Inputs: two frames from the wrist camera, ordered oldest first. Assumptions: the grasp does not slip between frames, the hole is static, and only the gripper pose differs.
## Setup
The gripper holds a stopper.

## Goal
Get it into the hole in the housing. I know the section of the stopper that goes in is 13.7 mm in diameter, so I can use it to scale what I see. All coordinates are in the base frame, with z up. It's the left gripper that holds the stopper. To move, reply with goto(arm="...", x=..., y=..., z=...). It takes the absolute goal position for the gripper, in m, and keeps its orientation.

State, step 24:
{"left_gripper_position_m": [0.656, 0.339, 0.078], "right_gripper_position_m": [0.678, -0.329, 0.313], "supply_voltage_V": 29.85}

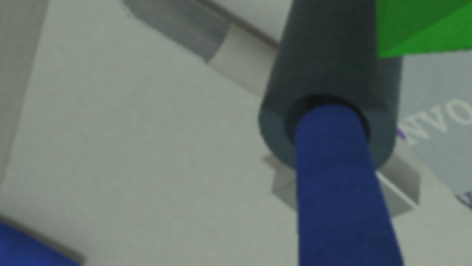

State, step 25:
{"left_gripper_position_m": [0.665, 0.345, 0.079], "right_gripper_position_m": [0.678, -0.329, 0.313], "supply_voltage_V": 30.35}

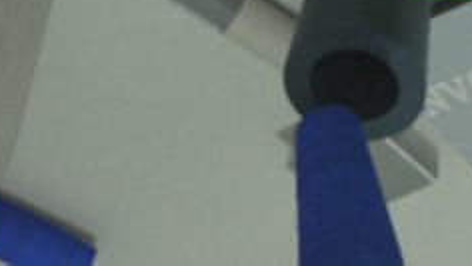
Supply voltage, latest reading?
30.35 V

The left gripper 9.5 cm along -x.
goto(arm="left", x=0.570, y=0.345, z=0.079)
